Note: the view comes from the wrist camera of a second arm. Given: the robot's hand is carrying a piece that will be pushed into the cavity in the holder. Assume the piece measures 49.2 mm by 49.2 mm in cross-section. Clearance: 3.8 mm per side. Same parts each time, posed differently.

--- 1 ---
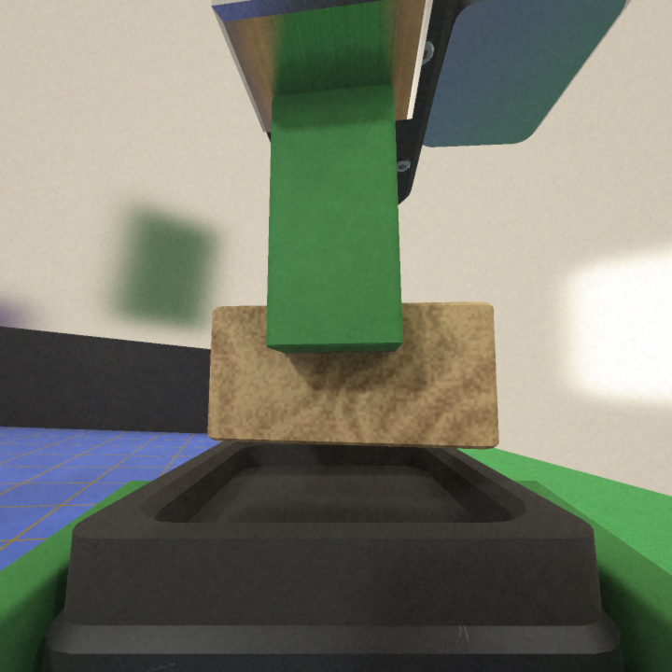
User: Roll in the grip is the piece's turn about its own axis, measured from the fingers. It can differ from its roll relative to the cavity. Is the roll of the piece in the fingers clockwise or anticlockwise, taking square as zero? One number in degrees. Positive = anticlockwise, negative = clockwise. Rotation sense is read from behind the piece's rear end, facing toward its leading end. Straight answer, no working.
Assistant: 0.0
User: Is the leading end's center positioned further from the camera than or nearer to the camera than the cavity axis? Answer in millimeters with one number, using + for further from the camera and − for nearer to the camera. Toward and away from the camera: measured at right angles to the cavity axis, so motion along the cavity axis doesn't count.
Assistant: +0.3
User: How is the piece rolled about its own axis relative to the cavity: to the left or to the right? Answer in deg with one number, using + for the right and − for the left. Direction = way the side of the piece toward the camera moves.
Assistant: -6.1
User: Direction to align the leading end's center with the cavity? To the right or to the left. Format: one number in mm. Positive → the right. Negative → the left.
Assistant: -4.5
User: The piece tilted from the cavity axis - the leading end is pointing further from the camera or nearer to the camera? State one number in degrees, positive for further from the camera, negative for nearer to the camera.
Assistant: +2.5
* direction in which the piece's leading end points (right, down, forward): [0.00, 1.00, -0.09]
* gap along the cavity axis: 9.8 mm

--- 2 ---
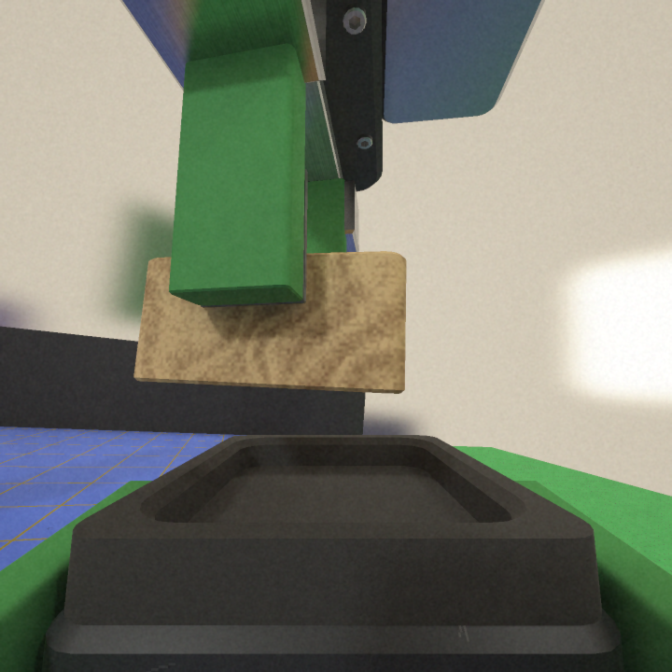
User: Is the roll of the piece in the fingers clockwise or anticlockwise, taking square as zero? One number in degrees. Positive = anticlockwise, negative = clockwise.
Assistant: 0.0
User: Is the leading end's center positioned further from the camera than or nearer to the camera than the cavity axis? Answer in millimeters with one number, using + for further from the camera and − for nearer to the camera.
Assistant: +0.9
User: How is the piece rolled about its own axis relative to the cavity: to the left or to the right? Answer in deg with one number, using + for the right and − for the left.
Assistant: -9.5
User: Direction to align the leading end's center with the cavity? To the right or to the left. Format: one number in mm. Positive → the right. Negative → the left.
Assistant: +9.1
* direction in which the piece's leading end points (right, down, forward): [-0.04, 0.99, -0.13]
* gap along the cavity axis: 17.8 mm
